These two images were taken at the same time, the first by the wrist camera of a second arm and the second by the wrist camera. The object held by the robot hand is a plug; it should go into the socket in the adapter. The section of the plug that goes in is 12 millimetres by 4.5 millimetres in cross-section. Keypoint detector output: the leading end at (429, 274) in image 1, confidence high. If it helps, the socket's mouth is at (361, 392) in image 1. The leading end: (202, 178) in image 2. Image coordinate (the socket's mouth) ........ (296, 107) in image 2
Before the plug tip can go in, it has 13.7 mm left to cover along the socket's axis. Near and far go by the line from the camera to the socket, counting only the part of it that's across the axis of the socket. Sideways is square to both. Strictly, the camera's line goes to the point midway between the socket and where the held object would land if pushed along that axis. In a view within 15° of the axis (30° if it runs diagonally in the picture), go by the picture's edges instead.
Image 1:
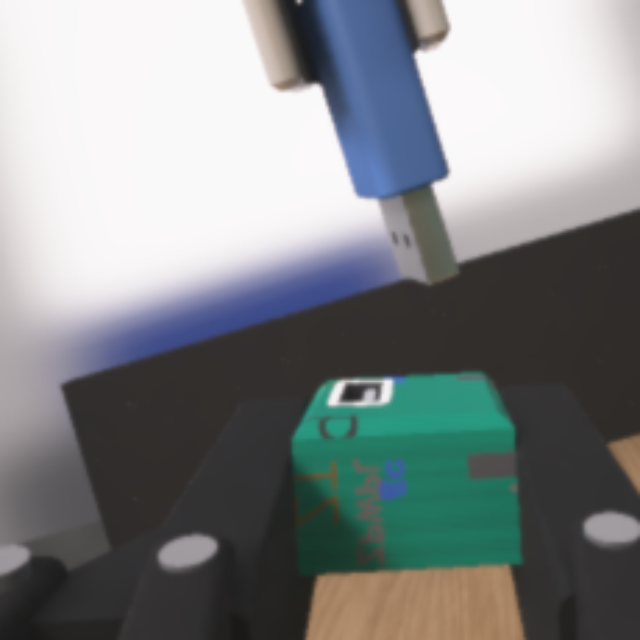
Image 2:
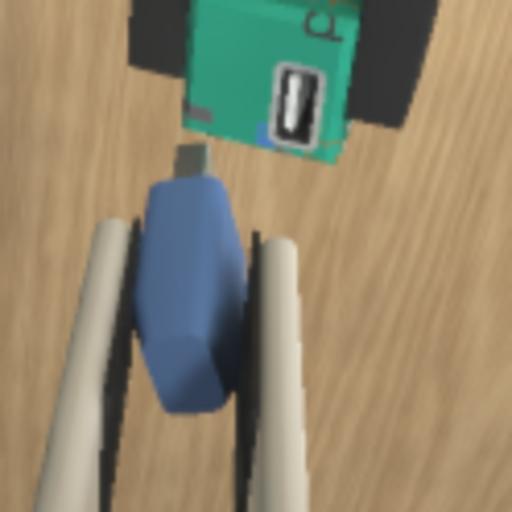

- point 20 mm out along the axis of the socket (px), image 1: (353, 231)
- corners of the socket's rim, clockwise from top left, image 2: (283, 67), (319, 75), (309, 145), (274, 137)
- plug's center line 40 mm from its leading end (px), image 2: (184, 365)
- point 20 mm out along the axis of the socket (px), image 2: (258, 189)
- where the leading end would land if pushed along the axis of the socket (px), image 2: (230, 125)
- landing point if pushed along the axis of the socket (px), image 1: (434, 378)
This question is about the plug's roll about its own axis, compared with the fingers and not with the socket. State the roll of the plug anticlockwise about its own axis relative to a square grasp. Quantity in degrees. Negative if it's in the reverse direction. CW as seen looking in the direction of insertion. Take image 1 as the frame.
17.7
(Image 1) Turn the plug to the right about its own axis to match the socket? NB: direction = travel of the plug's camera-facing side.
no
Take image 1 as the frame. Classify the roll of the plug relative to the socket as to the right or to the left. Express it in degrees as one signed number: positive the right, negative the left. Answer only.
17.7
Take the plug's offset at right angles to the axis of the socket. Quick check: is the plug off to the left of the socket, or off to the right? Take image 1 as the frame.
It's off to the right.
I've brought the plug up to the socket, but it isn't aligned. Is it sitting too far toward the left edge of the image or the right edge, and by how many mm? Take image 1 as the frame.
The right edge, 9 mm
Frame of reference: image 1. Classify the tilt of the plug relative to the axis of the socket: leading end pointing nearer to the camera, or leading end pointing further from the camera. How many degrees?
further, 6.9°
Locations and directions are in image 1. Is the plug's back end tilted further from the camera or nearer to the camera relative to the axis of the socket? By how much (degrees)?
nearer, 6.9°
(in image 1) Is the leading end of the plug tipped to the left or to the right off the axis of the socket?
right
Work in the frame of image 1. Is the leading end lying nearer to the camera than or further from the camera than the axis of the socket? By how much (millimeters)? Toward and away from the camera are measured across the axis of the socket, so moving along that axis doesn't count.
further, 6 mm
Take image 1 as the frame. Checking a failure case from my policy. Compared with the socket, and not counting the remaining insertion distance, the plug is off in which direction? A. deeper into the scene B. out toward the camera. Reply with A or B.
A
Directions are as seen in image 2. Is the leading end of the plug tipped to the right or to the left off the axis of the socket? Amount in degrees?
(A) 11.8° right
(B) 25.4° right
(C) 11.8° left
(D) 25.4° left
C
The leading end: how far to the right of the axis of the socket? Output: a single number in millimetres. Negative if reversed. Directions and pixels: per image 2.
-7
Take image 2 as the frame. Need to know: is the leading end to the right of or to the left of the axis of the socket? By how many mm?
left, 7 mm
